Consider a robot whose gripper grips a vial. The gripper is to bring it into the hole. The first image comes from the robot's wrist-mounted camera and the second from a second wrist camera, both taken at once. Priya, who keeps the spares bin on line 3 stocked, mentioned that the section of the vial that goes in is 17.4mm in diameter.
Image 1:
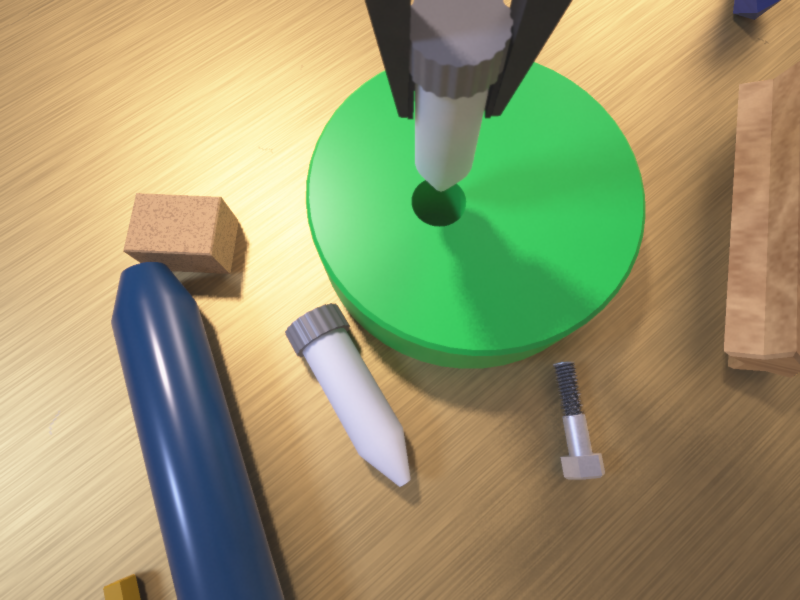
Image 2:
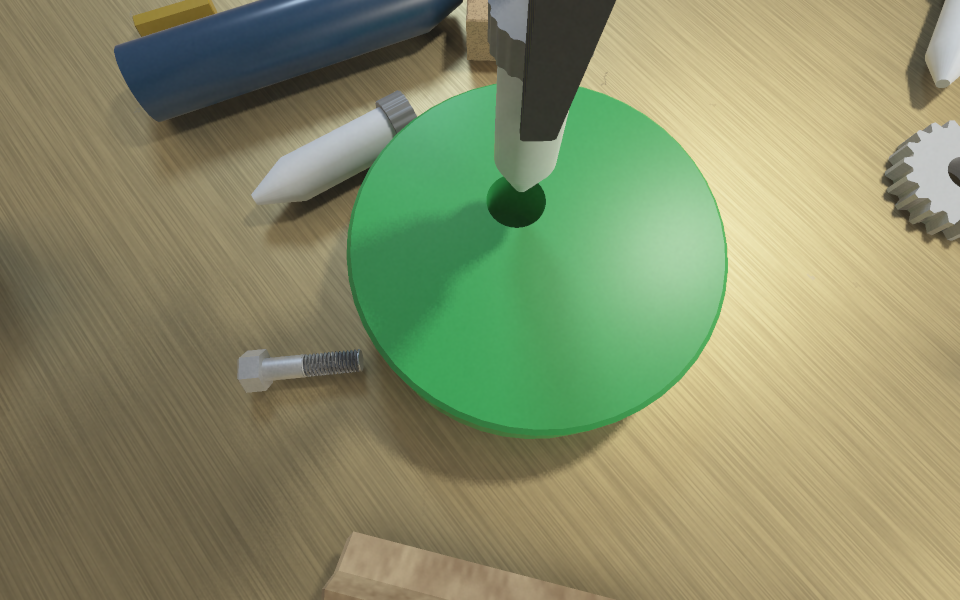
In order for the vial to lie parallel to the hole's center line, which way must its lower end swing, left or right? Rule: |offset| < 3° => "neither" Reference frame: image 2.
neither
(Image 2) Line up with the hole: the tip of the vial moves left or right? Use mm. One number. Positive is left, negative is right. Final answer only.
0.9
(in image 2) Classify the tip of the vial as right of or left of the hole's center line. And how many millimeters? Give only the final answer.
right, 0.9 mm
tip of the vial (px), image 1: (441, 185)
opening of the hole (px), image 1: (438, 201)
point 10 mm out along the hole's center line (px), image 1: (441, 187)
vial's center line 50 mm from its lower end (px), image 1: (452, 77)
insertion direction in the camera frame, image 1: [0.00, 0.28, 0.96]
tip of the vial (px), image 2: (521, 185)
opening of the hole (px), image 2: (516, 200)
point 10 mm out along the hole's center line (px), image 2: (518, 185)
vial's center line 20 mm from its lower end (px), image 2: (526, 146)
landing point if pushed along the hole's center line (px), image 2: (519, 200)
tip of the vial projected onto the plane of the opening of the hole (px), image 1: (438, 199)
